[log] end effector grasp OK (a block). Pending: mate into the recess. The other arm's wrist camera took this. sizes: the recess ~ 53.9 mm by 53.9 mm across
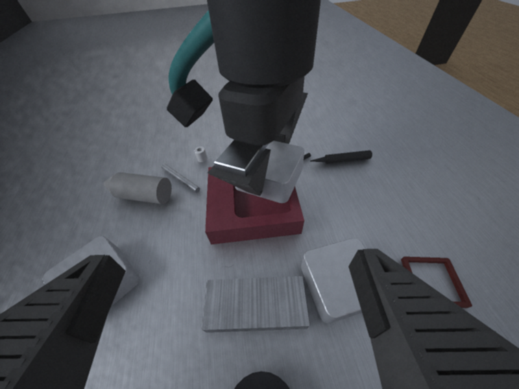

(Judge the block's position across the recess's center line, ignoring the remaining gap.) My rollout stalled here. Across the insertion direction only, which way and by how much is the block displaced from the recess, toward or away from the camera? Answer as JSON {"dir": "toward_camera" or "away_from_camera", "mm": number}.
{"dir": "away_from_camera", "mm": 3.4}
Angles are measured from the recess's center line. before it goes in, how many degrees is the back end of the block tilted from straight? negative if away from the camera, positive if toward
-4°
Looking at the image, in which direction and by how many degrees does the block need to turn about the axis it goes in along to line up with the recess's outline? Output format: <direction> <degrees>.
counterclockwise 30
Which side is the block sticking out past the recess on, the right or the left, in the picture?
right
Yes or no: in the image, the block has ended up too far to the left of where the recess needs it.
No
